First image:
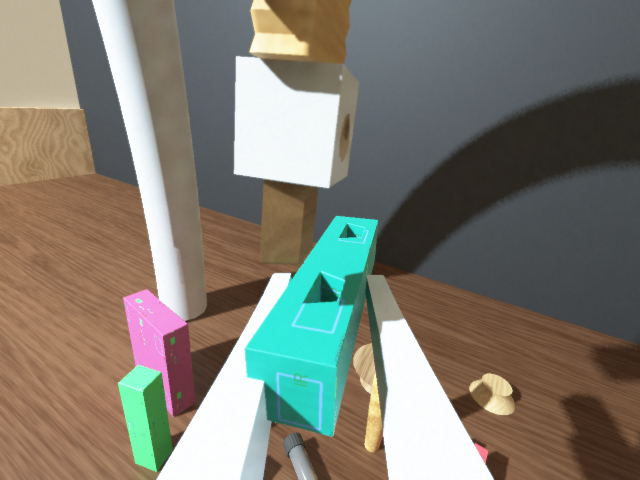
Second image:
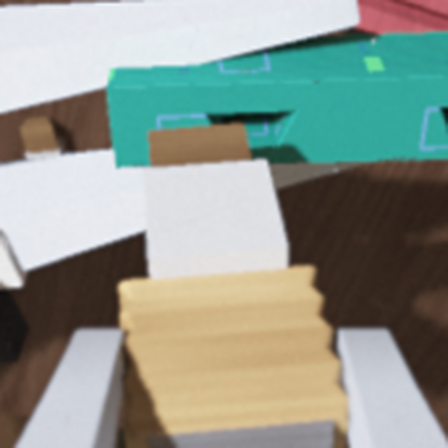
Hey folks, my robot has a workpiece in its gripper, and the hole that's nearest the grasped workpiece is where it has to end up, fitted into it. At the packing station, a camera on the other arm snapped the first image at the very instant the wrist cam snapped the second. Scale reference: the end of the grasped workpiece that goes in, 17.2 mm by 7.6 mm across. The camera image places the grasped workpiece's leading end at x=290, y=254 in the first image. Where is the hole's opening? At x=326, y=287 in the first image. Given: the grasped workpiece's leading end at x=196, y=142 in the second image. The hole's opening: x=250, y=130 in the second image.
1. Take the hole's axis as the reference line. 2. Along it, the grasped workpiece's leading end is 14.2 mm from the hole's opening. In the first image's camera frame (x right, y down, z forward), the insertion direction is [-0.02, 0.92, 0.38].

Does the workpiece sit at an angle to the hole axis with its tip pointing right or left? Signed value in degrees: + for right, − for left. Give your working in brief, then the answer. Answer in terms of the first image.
Tip at x=290, y=254
30 mm back along its center line: x=301, y=117
If it were straight, that would be at x=287, y=116
The difference has a component of 12.8 px right
At about 4.99 px/mm, that's 12.8 / 4.99 = 2.6 mm
Its back end leans asin(2.6 / 30) = 5° that way, so its tip points left
Answer: -5
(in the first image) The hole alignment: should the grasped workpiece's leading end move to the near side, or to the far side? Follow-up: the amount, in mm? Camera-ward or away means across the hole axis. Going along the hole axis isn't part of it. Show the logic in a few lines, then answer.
The first image: tip at x=290, y=254, hole at x=326, y=287
The second image: tip at x=196, y=142, hole at x=250, y=130
Let g be the gap along the axis, d the offset away from the first image's camera, and s the offset to the right in the first image
s ≈ -9.4 mm
In the first image it looks 7.5 mm out along the axis: 0.86 g + 0.51 d + 0.03 s = 7.5
In the second image it looks -10.1 mm across the axis (right is positive): 0.99 d + 0.17 s = -10.1
Solving: g = 14.1 mm, d = -8.6 mm
Answer: far side, 8.6 mm
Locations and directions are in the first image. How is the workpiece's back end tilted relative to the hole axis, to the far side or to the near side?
far side
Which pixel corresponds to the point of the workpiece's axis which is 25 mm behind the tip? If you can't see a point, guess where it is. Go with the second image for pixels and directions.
x=209, y=236
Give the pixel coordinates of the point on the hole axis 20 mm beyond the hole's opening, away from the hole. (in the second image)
x=257, y=189
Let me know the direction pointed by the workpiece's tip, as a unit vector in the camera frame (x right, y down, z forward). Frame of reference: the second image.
[-0.08, -0.65, 0.76]
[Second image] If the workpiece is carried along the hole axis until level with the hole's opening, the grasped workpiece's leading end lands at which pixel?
x=195, y=103
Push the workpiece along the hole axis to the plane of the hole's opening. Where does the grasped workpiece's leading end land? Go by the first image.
x=291, y=305
